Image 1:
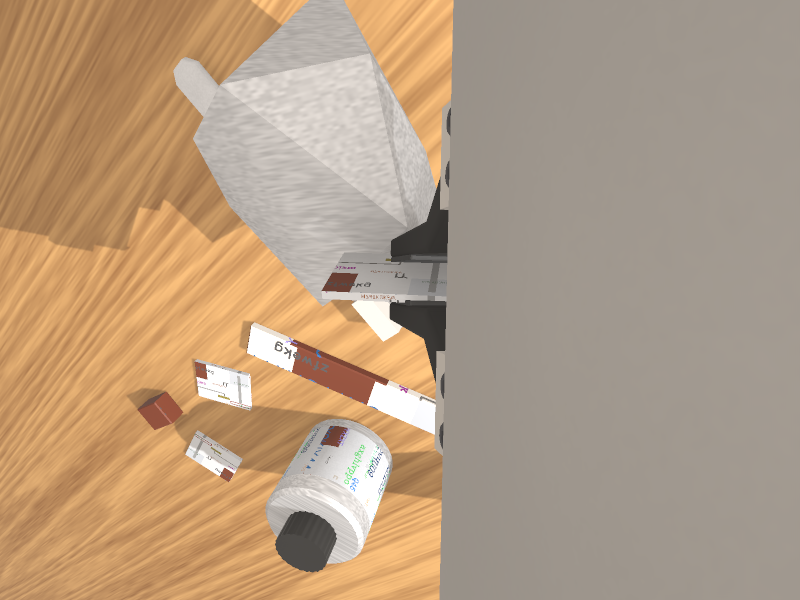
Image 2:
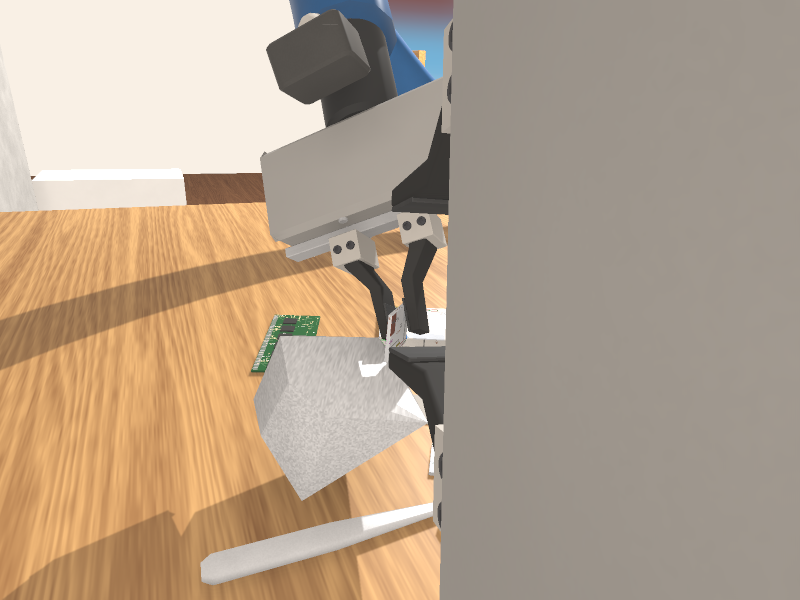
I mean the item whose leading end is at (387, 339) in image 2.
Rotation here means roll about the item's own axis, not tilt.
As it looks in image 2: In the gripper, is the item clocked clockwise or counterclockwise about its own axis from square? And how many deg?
Clockwise, 25.7°
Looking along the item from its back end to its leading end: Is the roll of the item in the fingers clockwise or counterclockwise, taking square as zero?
Counterclockwise
